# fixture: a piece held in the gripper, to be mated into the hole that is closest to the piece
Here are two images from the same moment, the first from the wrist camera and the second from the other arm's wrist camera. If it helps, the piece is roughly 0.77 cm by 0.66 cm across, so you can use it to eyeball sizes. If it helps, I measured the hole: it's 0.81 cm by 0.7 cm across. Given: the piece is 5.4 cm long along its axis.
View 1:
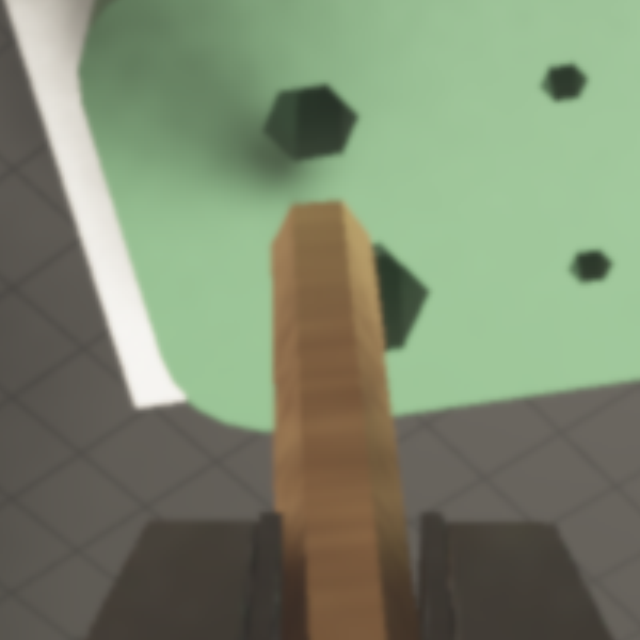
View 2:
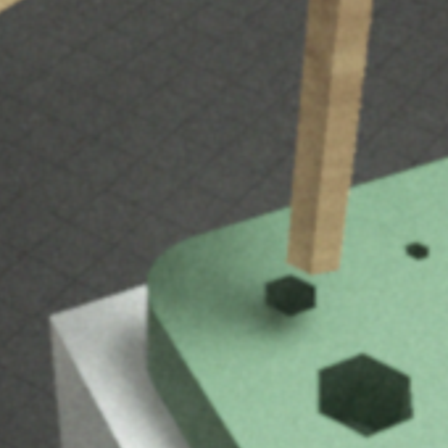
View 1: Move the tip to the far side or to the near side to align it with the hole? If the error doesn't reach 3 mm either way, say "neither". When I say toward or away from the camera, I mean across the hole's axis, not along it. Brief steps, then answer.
View 1: tip at [320, 238], hole at [310, 123]
View 2: tip at [313, 259], hole at [290, 295]
Let g be the gap along the axis, d the offset away from view 1's camera, and s the offset to the right in view 1
s ≈ 0.9 mm
In view 1 it looks 8.8 mm out along the axis: 0.55 g + 0.83 d = 8.8
In view 2 it looks 4.7 mm out along the axis: 0.7 g - 0.66 d + 0.28 s = 4.7
Solving: g = 10.1 mm, d = 3.9 mm
So: near side

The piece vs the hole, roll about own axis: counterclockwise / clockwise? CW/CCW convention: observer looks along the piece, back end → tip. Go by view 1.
clockwise

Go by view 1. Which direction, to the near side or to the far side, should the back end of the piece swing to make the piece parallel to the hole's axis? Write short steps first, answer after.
If it were straight, the piece would be seen about 37° from end-on
It's seen about 28° from end-on
Its back end leans 37 - 28 = 9° to the near side, so its tip points to the far side
So: far side

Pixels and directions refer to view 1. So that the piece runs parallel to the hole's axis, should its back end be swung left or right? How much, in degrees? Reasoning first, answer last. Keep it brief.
Tip at [320, 238]
30 mm back along its center line: [336, 472]
If it were straight, that would be at [316, 531]
The difference has a component of 18.6 px right
At about 16.2 px/mm, that's 18.6 / 16.2 = 1.1 mm
Its back end leans asin(1.1 / 30) = 2° that way, so its tip points left
So: left, 2°
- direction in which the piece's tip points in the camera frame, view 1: [-0.07, -0.35, 0.93]
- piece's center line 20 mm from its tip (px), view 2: [328, 118]
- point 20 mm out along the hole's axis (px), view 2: [304, 181]
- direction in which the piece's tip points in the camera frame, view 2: [-0.08, 0.81, 0.58]
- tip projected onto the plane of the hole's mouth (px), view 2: [306, 314]
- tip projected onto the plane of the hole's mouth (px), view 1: [321, 163]
